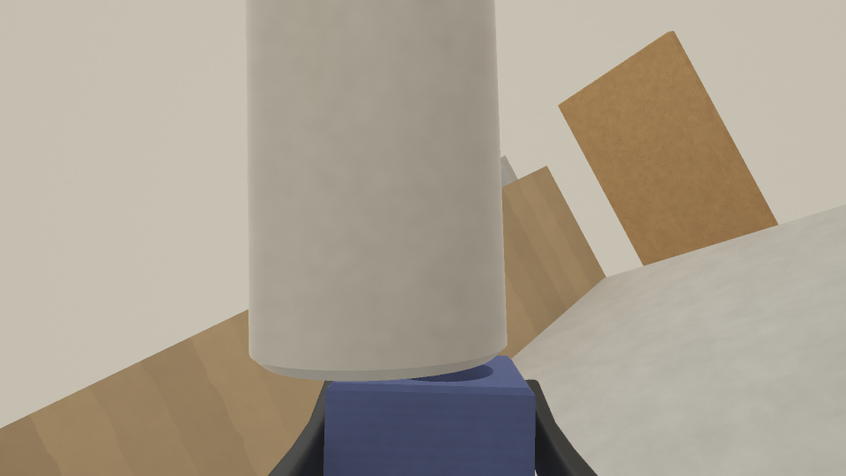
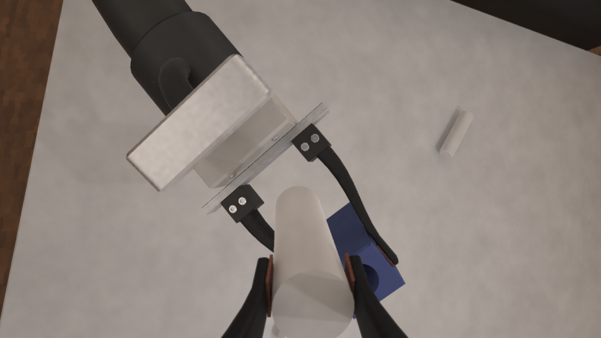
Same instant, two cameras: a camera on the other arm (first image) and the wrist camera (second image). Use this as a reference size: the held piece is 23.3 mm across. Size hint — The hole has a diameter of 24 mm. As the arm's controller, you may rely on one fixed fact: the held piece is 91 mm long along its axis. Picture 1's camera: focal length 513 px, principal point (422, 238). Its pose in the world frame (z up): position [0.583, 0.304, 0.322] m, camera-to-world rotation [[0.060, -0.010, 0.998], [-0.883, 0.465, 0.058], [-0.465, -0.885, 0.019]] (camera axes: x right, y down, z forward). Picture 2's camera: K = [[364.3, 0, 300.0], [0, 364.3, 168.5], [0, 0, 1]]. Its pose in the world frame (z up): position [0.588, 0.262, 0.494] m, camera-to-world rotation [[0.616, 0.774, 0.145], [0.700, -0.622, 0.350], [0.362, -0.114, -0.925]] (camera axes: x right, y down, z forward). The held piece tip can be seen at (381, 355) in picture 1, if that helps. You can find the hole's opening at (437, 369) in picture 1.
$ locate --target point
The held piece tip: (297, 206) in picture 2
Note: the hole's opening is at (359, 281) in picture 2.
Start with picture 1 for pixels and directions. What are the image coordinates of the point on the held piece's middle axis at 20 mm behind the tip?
(376, 142)
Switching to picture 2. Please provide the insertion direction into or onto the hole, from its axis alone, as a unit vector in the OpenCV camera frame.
[-0.02, -0.24, 0.97]
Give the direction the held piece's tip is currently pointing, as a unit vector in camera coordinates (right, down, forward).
[-0.05, -0.21, 0.98]
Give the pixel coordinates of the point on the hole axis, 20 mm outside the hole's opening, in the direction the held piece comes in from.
(365, 301)
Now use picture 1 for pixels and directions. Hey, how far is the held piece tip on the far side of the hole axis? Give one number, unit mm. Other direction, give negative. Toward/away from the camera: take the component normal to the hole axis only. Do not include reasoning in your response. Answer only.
-64
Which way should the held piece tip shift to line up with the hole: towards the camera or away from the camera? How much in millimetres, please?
64 mm away
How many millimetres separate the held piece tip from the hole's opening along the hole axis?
14 mm
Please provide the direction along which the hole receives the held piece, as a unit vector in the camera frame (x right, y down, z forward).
[-0.02, 1.00, -0.05]
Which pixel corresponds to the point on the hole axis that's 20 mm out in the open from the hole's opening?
(439, 276)
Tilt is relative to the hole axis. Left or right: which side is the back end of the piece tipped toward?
Left
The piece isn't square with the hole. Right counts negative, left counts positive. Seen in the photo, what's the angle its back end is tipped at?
3°
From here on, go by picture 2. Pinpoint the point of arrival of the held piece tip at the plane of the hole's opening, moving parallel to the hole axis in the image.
(297, 198)
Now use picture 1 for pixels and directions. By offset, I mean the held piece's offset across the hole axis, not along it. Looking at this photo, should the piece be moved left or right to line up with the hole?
It should be moved right.
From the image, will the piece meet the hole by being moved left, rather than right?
No
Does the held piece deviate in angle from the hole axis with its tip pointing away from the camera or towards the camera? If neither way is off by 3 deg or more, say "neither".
neither
